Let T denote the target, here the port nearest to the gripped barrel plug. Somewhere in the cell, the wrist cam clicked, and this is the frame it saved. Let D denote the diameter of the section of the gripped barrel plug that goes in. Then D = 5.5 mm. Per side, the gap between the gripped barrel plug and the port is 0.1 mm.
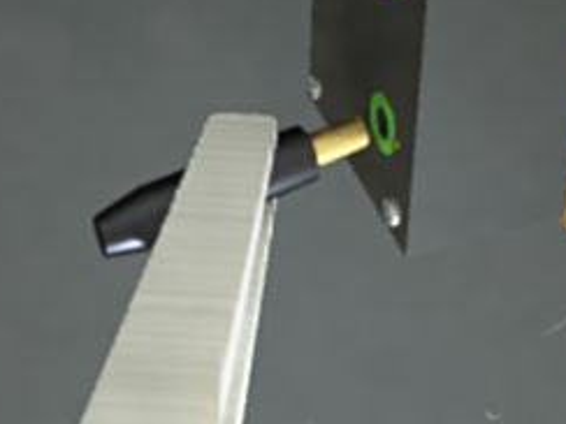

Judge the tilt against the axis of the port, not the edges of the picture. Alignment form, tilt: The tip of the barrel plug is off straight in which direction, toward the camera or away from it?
The tip is off straight by 6° away from the camera.
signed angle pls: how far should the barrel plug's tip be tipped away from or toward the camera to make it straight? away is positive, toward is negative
-6°
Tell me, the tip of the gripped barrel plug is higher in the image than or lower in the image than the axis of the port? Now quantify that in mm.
0.3 mm lower
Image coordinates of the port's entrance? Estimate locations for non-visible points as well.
(382, 123)
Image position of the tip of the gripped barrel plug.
(362, 129)
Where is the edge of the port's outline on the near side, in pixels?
(388, 122)
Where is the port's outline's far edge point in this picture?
(377, 124)
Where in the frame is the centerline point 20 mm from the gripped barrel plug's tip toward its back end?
(254, 173)
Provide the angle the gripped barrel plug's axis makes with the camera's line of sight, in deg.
65
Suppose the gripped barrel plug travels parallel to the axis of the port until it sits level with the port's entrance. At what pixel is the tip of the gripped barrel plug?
(383, 125)
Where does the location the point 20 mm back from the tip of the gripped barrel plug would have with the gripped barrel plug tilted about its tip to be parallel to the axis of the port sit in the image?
(246, 153)
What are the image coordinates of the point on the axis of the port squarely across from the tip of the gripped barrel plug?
(361, 127)
